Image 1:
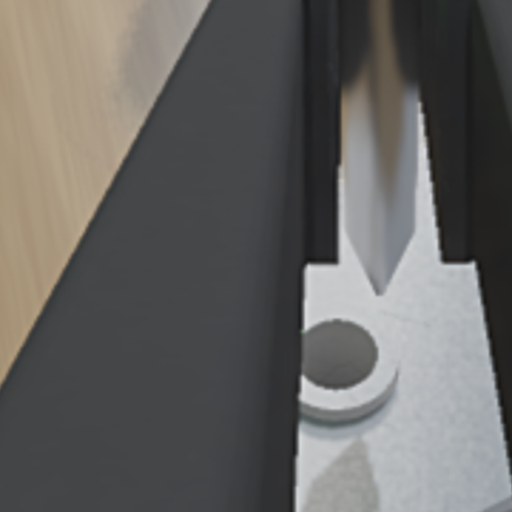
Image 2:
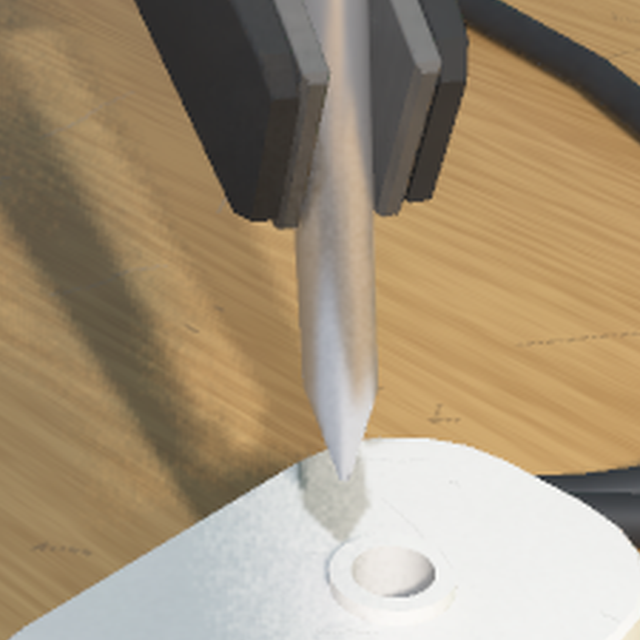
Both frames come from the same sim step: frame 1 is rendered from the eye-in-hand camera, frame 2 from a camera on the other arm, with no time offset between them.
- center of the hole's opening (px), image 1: (336, 354)
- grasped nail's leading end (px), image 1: (379, 291)
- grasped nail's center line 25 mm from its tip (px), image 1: (379, 51)
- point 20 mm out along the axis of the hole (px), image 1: (330, 180)
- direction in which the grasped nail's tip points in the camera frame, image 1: [0.01, 0.80, 0.60]
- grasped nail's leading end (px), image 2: (344, 478)
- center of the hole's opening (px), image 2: (393, 571)
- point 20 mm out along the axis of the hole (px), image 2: (390, 338)
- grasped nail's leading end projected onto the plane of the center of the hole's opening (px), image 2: (347, 573)
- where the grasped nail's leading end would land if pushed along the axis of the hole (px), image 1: (380, 362)

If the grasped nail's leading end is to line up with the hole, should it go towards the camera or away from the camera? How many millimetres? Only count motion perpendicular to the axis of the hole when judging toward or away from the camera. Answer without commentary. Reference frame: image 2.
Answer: away, 0.4 mm

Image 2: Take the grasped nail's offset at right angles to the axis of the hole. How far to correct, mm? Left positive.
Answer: -3.4 mm

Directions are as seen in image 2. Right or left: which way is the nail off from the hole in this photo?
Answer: It's off to the left.

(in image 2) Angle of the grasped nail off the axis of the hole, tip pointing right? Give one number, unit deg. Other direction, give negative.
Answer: 0

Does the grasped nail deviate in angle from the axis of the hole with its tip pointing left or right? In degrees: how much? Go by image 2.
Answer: 0°

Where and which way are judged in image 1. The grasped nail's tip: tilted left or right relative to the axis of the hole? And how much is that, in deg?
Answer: 0°

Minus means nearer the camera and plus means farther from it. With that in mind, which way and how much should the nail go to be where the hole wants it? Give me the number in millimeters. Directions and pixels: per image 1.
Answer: +0.9 mm

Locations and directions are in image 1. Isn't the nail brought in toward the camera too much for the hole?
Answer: Yes
